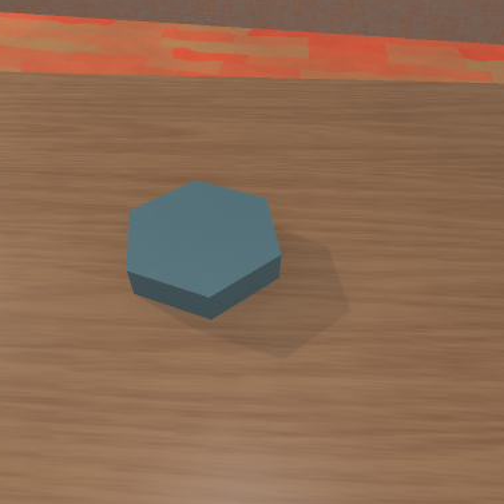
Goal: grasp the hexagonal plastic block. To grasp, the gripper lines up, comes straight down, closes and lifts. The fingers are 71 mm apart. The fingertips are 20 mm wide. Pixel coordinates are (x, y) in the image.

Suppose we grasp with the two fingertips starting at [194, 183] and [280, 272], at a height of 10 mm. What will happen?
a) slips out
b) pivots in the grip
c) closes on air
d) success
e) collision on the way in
d
